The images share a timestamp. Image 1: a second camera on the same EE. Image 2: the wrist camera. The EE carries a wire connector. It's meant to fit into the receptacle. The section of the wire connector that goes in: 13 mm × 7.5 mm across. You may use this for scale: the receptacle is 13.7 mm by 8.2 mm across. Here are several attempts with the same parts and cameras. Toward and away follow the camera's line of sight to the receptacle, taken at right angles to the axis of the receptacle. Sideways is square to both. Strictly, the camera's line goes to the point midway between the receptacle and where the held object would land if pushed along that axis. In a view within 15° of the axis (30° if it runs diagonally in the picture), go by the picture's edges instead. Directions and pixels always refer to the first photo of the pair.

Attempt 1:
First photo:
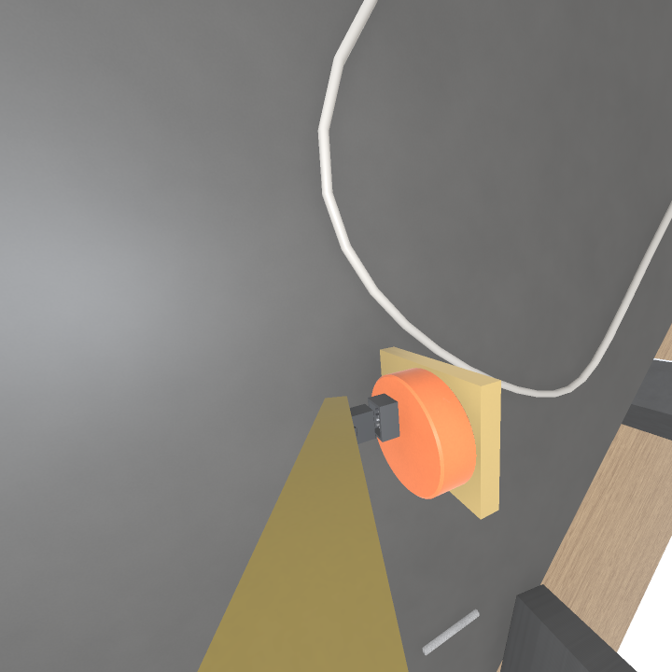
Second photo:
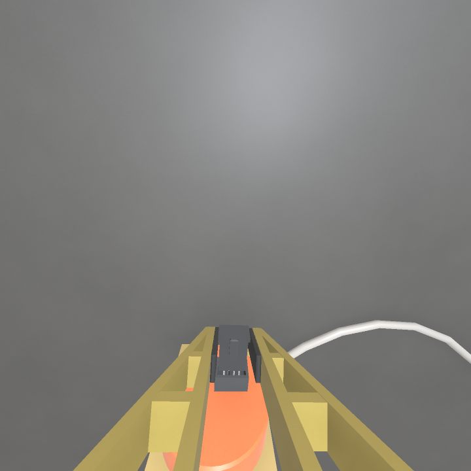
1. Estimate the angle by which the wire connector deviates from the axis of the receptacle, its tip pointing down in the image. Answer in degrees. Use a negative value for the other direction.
0
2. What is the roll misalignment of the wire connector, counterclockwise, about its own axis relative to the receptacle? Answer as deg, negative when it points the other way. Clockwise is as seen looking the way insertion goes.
0
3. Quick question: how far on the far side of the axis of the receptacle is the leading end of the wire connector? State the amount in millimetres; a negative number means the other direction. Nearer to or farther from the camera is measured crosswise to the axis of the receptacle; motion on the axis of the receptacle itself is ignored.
0.0
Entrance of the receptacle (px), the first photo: (374, 419)

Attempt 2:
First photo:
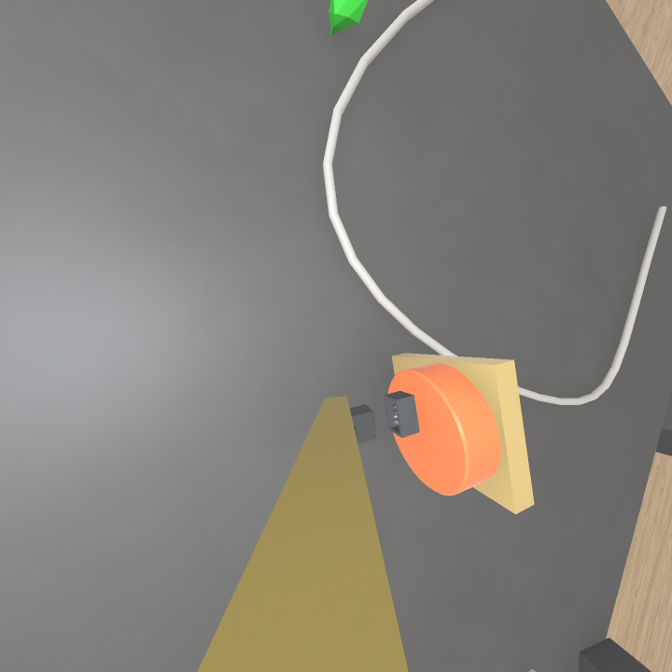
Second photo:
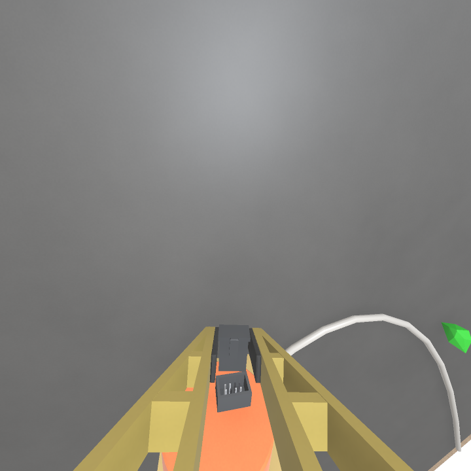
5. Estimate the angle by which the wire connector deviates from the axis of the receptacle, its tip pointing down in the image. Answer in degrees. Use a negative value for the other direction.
1
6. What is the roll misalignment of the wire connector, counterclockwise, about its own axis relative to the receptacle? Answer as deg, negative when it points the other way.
-10
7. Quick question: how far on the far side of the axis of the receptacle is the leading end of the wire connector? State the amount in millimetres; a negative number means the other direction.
2.8
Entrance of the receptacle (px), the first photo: (392, 415)

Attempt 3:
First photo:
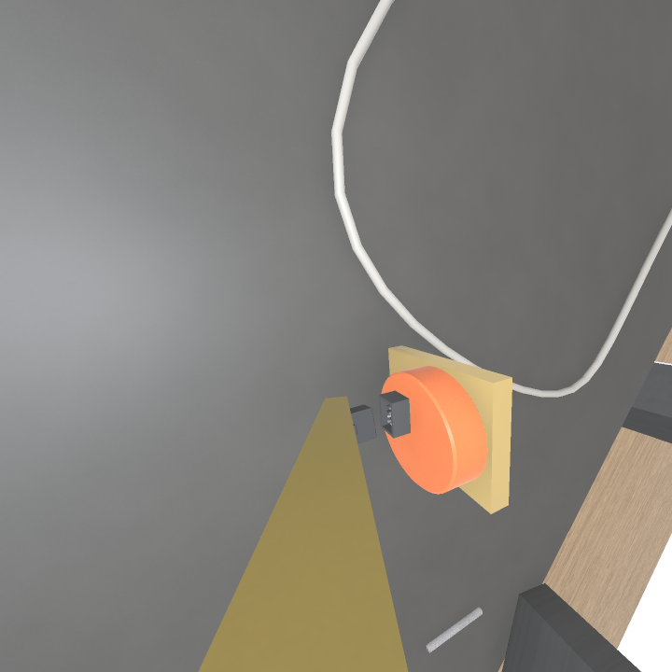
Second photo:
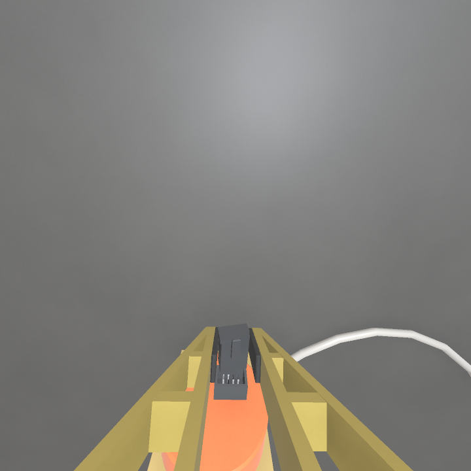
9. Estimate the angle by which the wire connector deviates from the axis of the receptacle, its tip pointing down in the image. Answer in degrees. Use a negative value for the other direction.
0
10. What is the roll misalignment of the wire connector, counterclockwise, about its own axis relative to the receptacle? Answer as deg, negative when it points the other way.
12
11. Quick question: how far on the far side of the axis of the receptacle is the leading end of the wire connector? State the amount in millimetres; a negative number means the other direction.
0.0
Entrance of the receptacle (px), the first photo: (386, 416)

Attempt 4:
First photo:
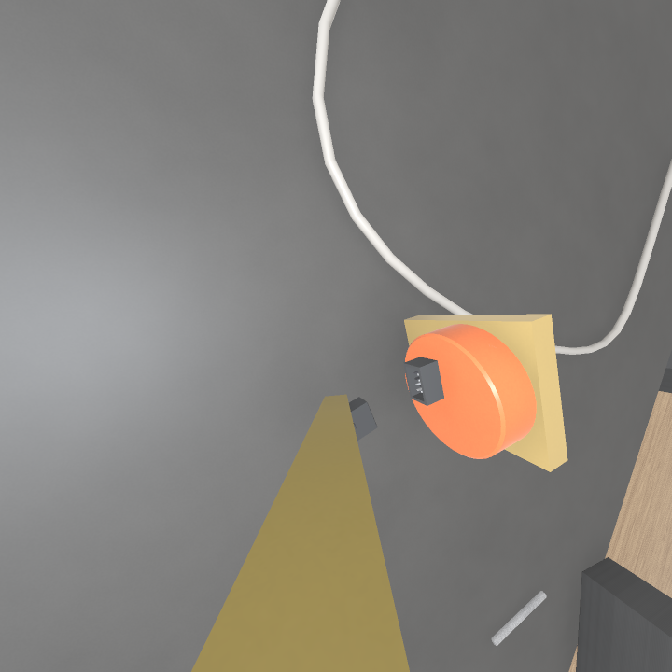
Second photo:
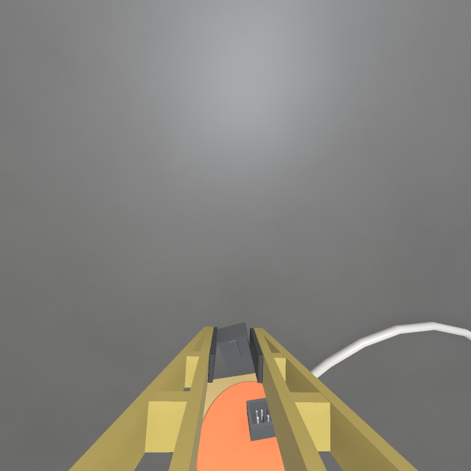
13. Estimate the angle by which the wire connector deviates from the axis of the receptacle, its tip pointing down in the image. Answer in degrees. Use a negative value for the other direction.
-8
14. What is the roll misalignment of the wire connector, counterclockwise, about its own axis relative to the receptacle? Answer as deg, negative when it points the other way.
-1
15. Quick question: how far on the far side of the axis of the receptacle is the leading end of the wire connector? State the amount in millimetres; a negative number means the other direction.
14.1
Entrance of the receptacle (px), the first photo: (414, 383)

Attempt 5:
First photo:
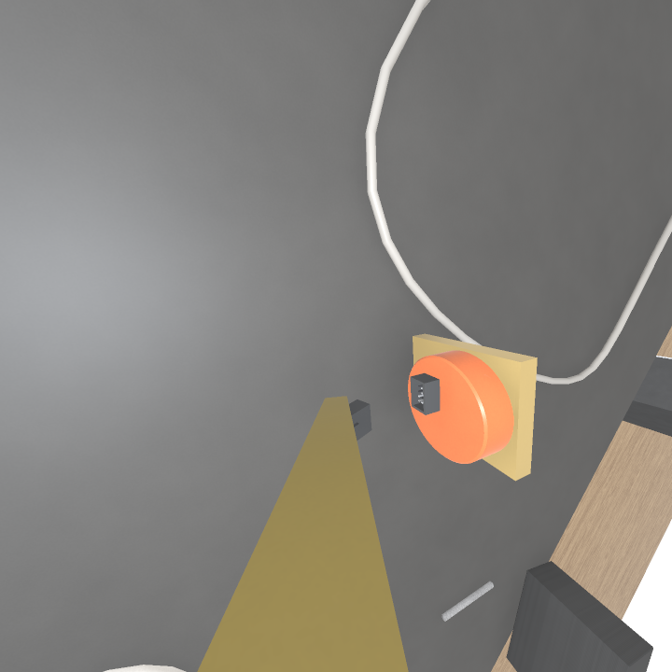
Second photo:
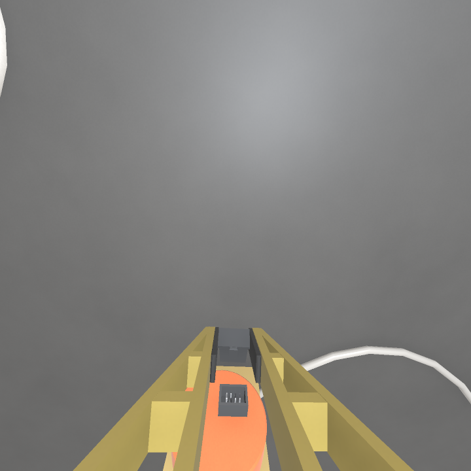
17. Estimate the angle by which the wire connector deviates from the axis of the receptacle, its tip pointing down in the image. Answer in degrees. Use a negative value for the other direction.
-12
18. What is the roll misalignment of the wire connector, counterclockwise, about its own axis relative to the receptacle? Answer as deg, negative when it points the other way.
-2
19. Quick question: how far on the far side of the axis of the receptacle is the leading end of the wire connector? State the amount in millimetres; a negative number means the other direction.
0.9
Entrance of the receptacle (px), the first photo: (417, 395)
